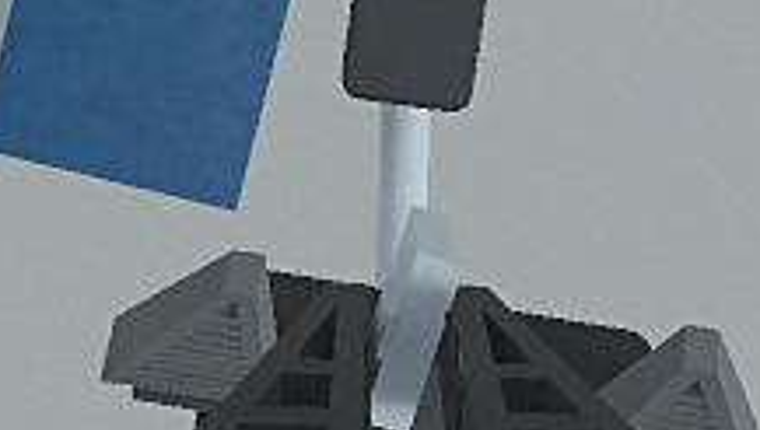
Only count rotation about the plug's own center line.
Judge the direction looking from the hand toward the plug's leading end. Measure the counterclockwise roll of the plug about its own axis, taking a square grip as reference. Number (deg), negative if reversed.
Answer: -15
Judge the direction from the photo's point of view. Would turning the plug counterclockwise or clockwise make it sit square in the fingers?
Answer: Counterclockwise
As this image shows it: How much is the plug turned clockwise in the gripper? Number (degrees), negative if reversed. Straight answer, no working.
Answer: +15
